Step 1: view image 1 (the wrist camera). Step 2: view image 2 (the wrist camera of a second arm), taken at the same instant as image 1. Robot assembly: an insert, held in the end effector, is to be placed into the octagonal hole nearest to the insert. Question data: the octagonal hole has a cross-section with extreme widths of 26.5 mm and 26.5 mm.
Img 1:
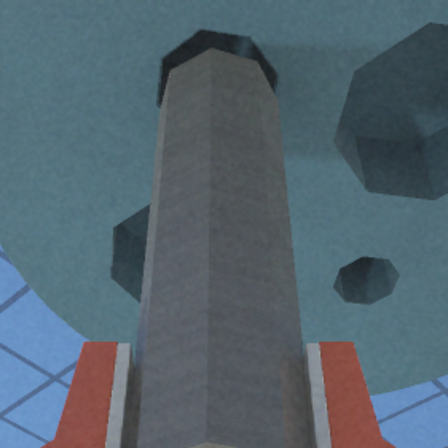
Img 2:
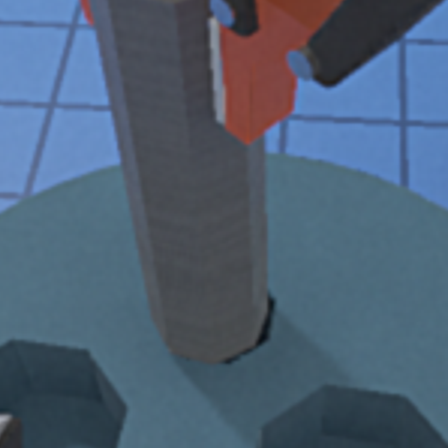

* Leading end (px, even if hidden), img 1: x=218, y=103
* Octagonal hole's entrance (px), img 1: x=216, y=90
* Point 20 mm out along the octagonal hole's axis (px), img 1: x=217, y=136
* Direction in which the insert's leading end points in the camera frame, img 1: [0.00, -0.76, 0.64]
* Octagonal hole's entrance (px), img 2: x=217, y=311
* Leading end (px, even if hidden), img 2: x=210, y=316
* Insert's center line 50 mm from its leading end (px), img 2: x=196, y=185
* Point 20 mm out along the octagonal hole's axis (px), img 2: x=213, y=265
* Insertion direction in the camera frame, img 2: [0.01, 0.60, 0.80]
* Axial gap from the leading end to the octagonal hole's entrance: 1.4 mm
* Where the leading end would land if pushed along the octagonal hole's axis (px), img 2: x=210, y=319
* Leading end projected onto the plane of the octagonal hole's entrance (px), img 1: x=218, y=100
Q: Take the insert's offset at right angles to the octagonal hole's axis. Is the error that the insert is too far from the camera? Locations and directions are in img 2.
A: No
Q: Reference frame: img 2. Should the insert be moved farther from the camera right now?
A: Yes
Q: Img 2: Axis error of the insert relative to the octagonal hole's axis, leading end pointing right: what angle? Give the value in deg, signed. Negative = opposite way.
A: 0
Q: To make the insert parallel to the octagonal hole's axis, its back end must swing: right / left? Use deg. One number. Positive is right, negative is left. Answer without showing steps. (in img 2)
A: 0
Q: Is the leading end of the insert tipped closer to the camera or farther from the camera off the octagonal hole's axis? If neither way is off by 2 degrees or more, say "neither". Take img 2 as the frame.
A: neither
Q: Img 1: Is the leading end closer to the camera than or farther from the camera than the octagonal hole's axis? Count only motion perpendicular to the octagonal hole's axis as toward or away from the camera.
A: Farther
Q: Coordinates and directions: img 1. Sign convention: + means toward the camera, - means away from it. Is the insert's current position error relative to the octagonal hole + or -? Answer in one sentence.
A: The error is -.
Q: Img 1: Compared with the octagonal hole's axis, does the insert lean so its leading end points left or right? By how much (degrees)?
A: 0 degrees
